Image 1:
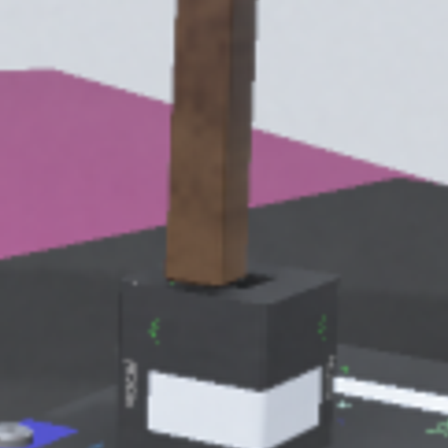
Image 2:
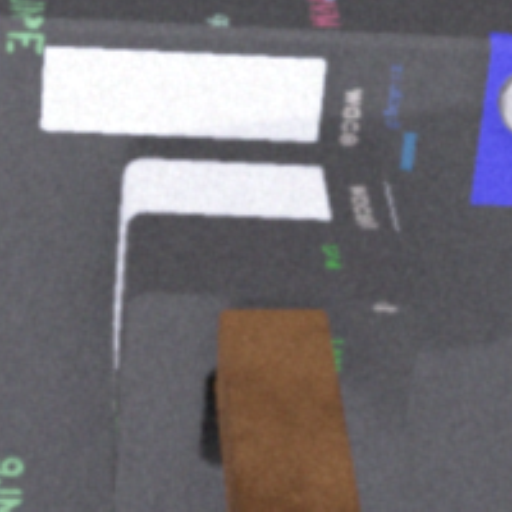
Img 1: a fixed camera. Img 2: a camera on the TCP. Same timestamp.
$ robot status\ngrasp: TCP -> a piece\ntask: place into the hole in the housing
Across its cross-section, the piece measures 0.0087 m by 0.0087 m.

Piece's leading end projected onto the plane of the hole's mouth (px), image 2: [270, 342]
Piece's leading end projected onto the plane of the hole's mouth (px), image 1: [205, 287]
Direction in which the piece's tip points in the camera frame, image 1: [-0.03, 0.98, 0.19]
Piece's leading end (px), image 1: [205, 279]
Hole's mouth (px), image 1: [231, 277]
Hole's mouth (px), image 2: [263, 419]
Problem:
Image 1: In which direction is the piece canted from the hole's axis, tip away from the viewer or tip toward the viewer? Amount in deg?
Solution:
0.0°
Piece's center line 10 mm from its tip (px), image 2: [281, 430]
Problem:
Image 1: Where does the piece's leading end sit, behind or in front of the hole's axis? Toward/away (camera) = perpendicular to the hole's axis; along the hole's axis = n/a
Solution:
In front
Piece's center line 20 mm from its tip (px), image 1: [211, 136]
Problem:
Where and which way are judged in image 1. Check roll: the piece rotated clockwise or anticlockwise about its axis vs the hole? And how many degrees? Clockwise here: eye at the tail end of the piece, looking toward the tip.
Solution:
3.0° anticlockwise
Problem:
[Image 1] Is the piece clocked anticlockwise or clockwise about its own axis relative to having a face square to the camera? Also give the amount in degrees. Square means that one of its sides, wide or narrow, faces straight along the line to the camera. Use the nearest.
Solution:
Can't tell exactly from this view: probably between 37.0° clockwise and 9.0° clockwise. A closer look or another angle would help.
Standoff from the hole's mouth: 1.1 mm
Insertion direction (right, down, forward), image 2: [0.00, -0.37, 0.93]
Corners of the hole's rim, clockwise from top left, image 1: [183, 278], [217, 267], [278, 276], [245, 288]
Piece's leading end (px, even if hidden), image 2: [271, 350]
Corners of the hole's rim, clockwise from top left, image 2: [207, 367], [328, 372], [317, 470], [199, 465]
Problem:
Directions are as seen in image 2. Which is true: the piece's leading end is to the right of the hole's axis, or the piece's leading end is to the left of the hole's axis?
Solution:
Right
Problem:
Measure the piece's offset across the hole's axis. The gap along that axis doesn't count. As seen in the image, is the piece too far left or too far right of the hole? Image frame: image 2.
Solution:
Too far right
